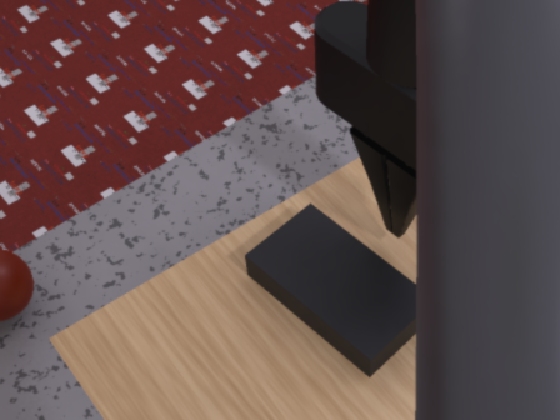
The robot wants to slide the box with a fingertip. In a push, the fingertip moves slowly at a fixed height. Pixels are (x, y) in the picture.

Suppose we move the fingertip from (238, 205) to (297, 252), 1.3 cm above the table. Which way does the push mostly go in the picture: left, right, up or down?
right

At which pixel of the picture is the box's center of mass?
(338, 286)

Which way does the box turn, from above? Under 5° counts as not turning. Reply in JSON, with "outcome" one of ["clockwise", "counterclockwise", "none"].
{"outcome": "none"}
